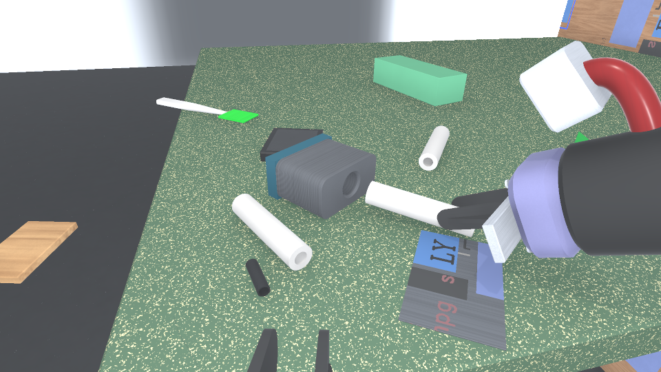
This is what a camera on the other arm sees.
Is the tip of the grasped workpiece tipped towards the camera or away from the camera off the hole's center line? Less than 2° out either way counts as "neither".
Towards
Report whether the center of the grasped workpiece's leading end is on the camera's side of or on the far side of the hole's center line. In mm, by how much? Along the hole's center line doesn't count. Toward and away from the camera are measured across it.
Far side, 0.1 mm
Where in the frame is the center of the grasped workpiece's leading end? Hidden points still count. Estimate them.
(369, 192)
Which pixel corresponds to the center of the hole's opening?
(351, 184)
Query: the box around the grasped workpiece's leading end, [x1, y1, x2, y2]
[365, 180, 373, 202]
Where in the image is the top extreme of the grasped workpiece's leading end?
(372, 181)
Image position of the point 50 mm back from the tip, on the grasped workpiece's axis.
(434, 212)
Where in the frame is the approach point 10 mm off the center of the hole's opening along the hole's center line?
(361, 188)
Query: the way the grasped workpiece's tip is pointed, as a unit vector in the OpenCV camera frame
[-0.90, -0.29, 0.32]
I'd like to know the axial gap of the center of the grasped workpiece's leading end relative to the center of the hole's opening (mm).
17.0 mm
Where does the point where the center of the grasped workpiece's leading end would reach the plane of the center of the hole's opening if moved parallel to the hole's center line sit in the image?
(351, 184)
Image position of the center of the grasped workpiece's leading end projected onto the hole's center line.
(369, 191)
